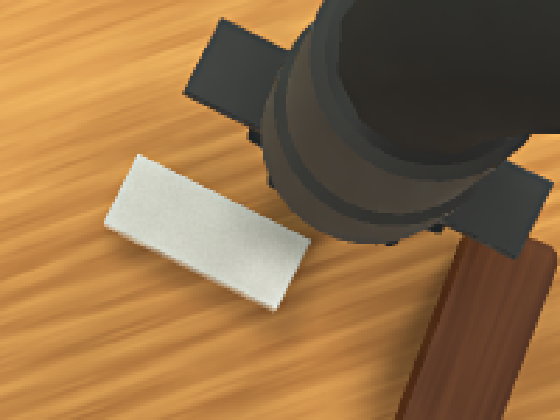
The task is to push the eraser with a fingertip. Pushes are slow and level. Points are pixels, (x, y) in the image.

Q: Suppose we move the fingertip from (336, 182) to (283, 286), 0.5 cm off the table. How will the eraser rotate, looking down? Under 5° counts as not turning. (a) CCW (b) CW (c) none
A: b
